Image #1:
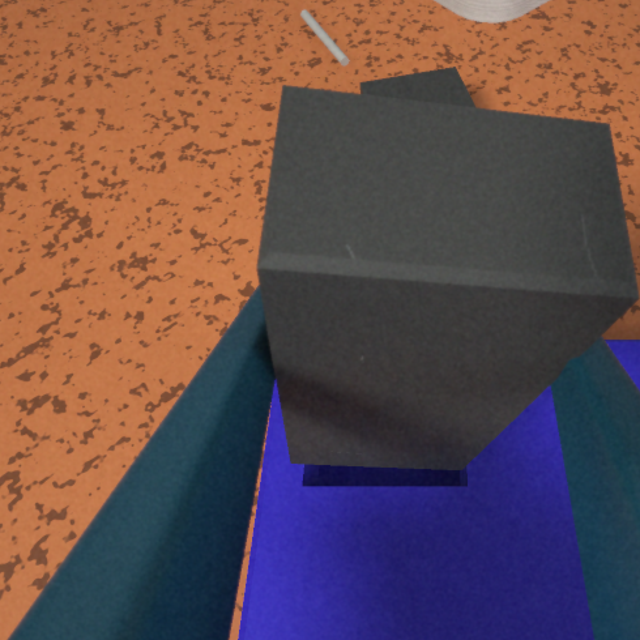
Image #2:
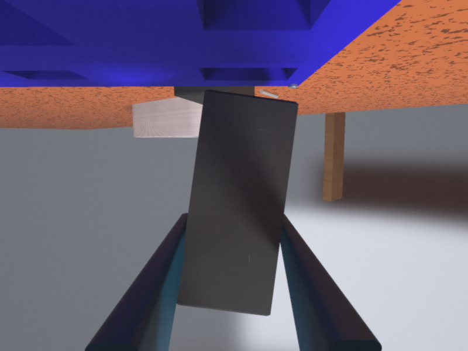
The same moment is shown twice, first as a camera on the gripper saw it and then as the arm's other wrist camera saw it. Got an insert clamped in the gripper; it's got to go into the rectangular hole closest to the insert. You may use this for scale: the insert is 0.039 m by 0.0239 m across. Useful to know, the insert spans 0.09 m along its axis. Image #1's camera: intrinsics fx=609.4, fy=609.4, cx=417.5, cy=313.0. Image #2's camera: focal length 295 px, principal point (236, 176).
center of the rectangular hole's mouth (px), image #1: (386, 437)
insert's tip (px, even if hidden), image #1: (379, 417)
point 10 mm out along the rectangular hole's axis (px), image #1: (384, 421)
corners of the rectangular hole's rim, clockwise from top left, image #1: (311, 392), (463, 392), (467, 486), (302, 486)
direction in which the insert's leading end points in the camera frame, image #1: [-0.15, 0.43, 0.89]
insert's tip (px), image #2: (250, 102)
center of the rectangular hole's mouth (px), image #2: (247, 74)
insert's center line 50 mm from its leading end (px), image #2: (235, 211)
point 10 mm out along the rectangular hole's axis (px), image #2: (247, 97)
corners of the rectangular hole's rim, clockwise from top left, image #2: (198, 67), (298, 67), (287, 80), (204, 80)
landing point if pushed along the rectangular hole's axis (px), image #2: (250, 74)
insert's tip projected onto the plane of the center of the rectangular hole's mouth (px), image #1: (381, 436)
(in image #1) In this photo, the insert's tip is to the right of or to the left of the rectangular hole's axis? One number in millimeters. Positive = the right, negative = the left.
-1.3
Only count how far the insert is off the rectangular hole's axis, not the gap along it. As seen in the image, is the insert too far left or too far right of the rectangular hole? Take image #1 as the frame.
Too far left
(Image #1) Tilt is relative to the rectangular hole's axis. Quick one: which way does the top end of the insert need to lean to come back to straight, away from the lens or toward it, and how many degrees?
Away from the lens, 8°
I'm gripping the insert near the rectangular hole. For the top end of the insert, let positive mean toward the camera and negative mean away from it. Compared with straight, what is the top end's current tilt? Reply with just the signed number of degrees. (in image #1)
8
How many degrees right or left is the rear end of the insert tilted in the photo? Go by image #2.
8° left.
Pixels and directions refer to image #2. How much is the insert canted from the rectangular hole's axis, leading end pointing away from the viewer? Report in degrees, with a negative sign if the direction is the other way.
8
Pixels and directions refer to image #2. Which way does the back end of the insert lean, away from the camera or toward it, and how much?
Toward the camera, 8 degrees.
